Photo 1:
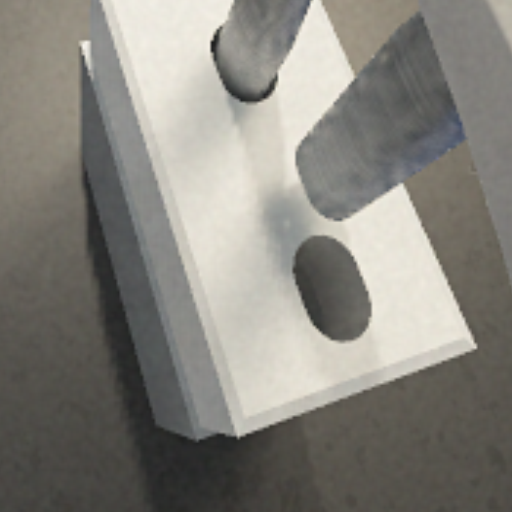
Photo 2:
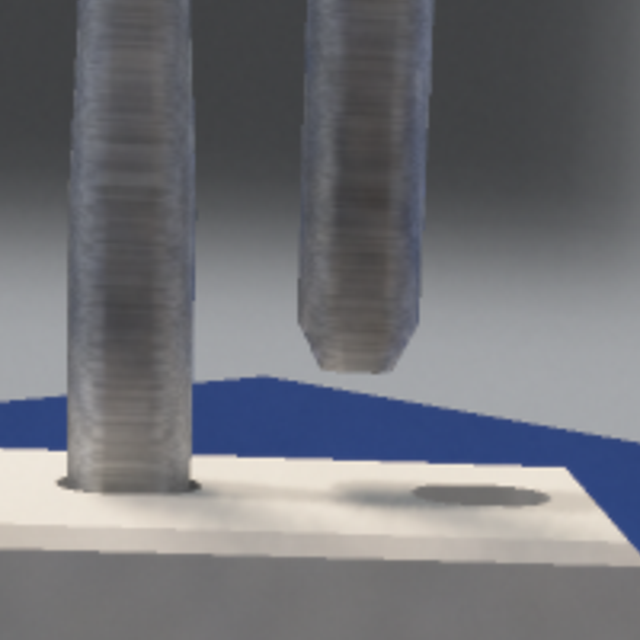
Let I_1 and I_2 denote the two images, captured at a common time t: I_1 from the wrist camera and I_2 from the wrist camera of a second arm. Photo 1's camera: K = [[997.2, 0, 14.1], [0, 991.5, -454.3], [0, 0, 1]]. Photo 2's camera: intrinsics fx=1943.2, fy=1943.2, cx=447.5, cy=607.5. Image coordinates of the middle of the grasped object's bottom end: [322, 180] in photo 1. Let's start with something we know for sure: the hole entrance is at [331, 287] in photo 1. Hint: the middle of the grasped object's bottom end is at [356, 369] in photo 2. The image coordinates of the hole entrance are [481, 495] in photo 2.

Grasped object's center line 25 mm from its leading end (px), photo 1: [360, 146]
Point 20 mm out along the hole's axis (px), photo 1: [363, 273]
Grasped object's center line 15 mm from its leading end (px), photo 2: [363, 188]
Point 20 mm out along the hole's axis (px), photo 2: [495, 258]
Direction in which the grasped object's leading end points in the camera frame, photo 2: [-0.05, 0.97, 0.25]
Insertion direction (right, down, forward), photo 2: [-0.05, 0.97, 0.25]
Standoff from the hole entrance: 10 mm
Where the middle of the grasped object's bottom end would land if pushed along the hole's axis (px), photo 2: [351, 486]
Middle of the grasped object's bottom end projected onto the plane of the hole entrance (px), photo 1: [309, 192]
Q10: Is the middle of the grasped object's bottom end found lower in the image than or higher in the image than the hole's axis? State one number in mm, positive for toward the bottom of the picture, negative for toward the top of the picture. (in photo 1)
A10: -11
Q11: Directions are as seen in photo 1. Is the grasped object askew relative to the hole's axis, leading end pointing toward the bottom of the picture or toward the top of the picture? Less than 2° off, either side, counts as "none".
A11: none
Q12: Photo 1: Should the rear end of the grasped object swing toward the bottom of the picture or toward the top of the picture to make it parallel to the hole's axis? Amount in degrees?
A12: 0°
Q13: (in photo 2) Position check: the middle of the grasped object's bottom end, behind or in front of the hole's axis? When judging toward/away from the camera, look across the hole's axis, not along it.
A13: Behind
